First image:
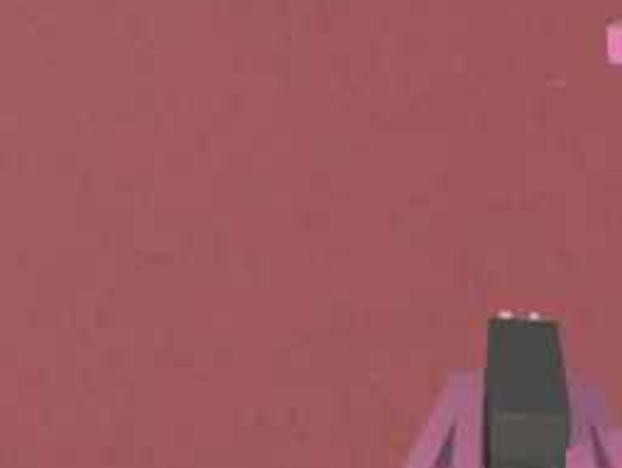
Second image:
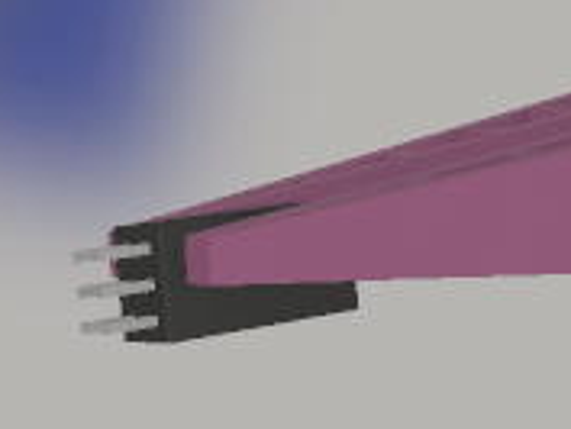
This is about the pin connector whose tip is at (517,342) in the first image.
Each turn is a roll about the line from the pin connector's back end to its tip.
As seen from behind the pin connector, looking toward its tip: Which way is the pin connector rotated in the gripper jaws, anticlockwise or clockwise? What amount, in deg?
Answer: clockwise, 4 deg

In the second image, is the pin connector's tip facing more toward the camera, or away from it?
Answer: toward
